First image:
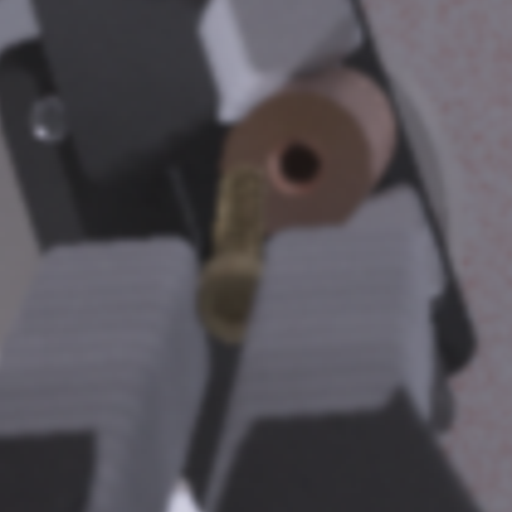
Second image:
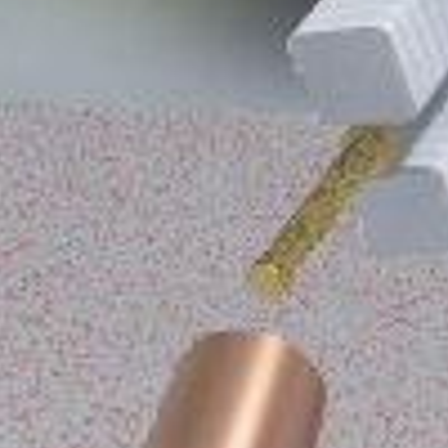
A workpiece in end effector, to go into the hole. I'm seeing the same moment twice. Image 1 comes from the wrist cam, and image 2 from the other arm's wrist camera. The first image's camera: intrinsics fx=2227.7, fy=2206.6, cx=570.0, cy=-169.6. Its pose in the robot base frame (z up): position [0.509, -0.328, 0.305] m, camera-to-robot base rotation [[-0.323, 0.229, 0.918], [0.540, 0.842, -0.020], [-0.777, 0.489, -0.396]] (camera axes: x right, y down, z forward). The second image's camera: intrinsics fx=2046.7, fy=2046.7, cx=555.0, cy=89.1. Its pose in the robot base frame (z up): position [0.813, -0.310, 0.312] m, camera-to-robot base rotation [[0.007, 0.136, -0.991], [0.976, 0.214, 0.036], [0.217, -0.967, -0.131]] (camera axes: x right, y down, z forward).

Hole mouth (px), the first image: (298, 165)
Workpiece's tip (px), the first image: (243, 185)
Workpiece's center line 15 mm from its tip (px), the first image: (238, 254)
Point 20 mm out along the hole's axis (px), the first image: (263, 203)
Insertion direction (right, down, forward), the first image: [-0.01, 0.03, 1.00]
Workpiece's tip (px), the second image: (264, 283)
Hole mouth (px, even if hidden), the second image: (249, 393)
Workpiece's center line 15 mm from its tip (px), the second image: (336, 187)
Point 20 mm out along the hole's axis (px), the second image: (302, 237)
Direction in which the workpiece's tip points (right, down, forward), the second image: [-0.26, 0.43, -0.86]
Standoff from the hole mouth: 10.0 mm
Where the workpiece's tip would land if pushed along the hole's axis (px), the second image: (235, 364)
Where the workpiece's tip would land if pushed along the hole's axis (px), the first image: (262, 167)
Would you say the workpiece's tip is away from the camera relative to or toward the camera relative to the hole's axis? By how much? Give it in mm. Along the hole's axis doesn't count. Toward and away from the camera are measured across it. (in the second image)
2.1 mm toward
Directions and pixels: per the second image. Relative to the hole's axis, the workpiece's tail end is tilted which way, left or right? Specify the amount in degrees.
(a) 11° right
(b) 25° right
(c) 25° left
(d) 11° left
a
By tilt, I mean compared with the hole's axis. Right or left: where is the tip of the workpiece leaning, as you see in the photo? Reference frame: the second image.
left
